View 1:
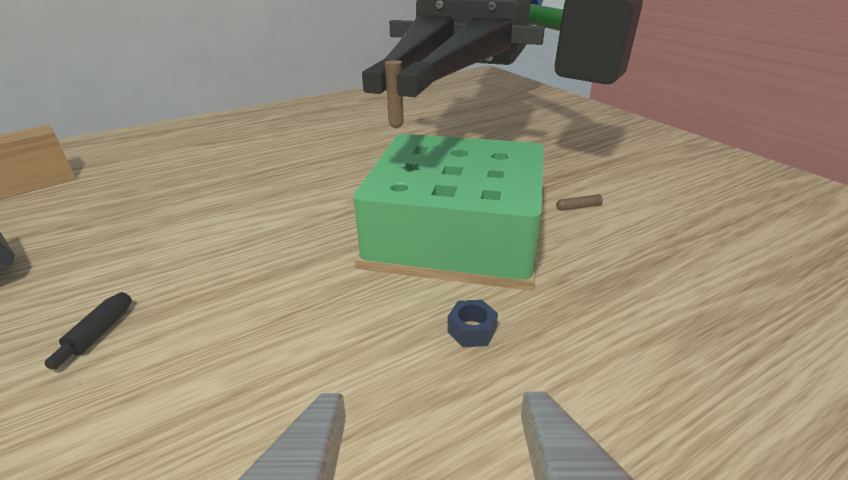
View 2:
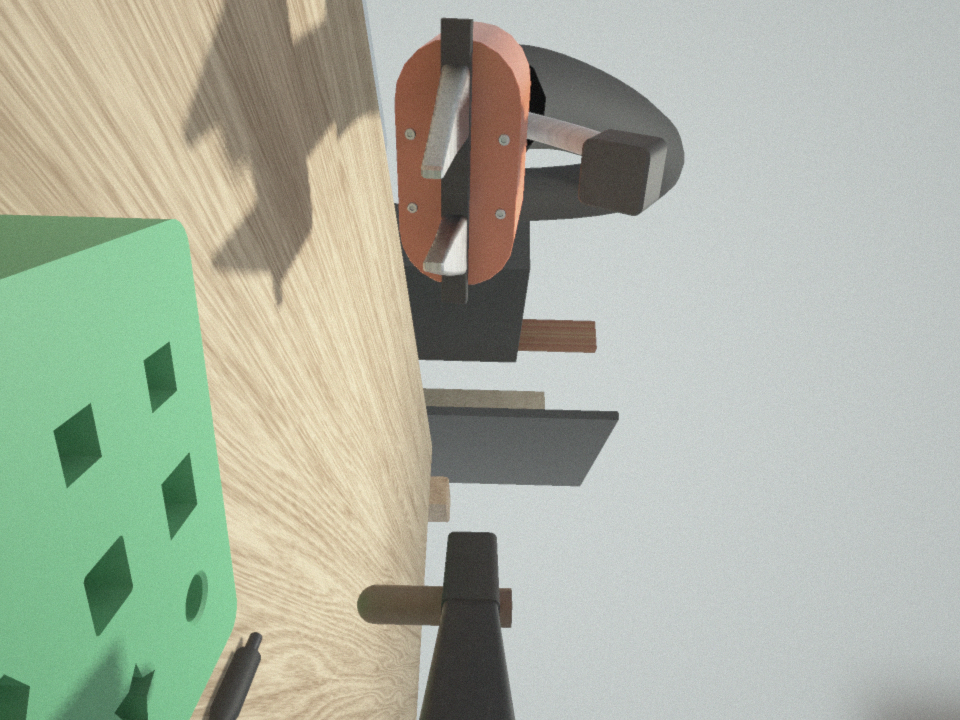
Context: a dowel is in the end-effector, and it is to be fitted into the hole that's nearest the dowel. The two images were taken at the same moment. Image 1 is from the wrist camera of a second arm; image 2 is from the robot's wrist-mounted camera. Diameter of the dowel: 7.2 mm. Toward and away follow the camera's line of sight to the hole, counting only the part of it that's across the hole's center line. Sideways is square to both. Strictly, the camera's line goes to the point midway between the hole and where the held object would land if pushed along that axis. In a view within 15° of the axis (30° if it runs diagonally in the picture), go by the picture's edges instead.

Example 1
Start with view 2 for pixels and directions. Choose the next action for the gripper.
It's lined up and straight, so guide it straight in.
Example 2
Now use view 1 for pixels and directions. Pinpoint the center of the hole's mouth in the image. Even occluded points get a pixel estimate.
(399, 186)
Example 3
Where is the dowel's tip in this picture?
(396, 127)
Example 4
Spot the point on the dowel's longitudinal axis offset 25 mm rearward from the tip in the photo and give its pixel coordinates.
(393, 73)
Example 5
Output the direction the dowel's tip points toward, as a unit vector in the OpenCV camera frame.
[0.02, 0.83, 0.55]
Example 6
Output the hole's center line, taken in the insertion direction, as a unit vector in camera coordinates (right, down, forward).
[0.01, 0.83, 0.55]
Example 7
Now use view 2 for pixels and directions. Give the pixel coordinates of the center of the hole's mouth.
(197, 597)
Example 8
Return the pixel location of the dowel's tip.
(357, 603)
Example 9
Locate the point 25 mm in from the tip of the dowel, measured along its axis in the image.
(486, 607)
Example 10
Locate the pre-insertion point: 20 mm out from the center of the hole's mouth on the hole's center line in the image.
(300, 600)
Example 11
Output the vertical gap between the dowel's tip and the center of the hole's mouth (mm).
31.1 mm
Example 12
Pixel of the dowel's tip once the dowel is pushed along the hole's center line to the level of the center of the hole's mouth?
(196, 599)
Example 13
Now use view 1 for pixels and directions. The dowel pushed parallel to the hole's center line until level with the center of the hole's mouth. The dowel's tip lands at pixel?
(399, 186)
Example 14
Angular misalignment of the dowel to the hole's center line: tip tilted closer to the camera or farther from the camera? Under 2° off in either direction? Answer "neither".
neither
